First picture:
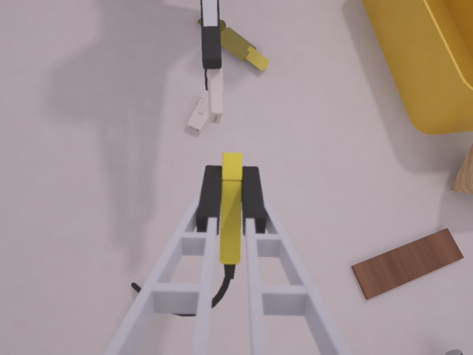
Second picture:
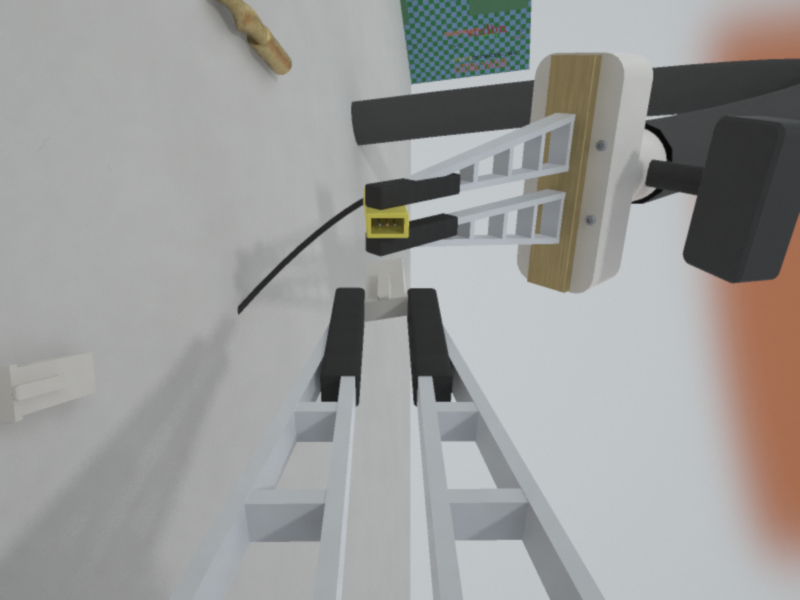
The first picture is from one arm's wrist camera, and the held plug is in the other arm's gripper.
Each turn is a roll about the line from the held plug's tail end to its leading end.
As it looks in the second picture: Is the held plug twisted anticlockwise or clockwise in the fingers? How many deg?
10 degrees anticlockwise
